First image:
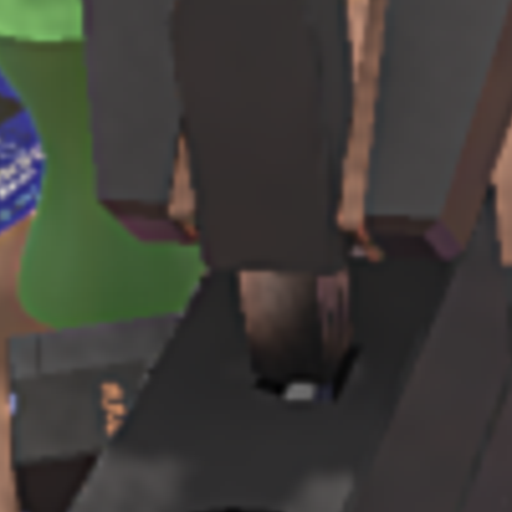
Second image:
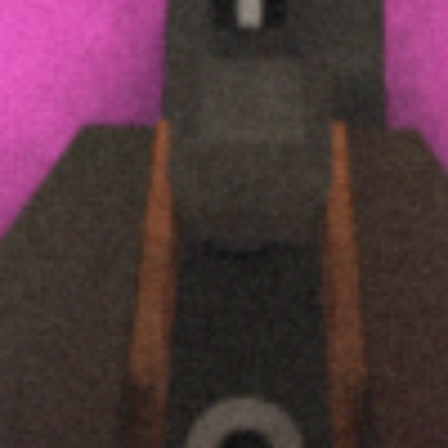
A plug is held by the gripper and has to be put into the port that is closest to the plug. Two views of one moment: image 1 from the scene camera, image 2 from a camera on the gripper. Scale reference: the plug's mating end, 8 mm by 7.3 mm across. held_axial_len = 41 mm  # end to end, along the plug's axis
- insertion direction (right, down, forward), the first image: [0.10, 0.89, 0.45]
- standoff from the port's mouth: 1.2 mm
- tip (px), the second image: (249, 213)
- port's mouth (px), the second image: (247, 217)
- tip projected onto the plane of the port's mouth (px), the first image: (303, 371)
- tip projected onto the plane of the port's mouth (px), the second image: (249, 215)
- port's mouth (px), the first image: (306, 370)
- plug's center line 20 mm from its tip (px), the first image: (277, 161)
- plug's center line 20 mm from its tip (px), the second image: (250, 168)
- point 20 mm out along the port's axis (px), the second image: (247, 172)
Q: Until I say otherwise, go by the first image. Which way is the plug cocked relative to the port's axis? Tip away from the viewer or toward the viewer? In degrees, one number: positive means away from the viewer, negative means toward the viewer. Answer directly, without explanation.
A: 0
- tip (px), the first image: (301, 359)
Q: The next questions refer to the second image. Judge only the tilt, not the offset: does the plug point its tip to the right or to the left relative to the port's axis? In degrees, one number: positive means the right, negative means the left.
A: 0
